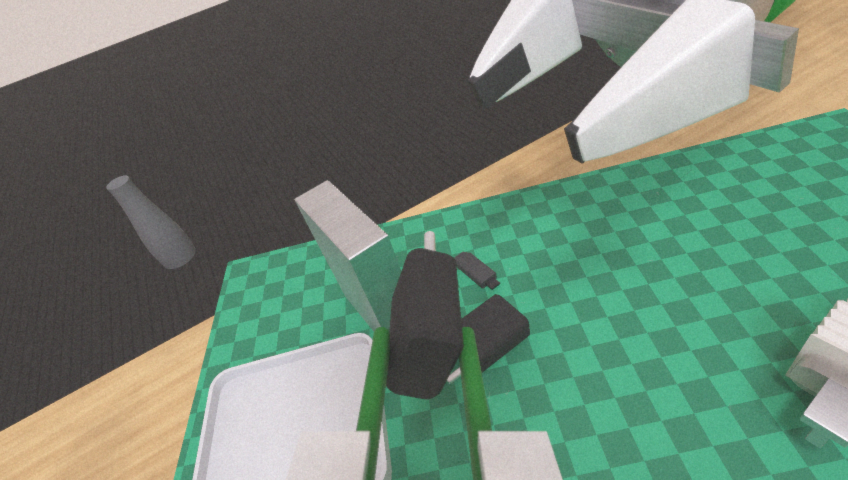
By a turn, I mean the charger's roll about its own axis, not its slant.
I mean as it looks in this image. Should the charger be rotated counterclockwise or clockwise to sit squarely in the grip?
counterclockwise
